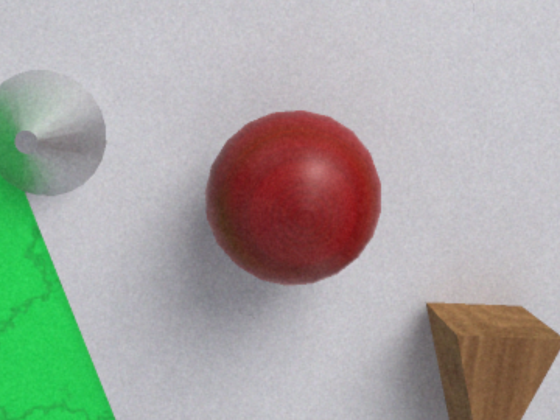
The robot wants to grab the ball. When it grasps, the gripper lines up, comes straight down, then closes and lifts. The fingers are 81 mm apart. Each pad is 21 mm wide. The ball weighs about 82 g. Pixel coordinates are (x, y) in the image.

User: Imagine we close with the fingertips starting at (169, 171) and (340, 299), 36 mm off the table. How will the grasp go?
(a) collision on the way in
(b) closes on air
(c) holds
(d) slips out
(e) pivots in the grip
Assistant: c
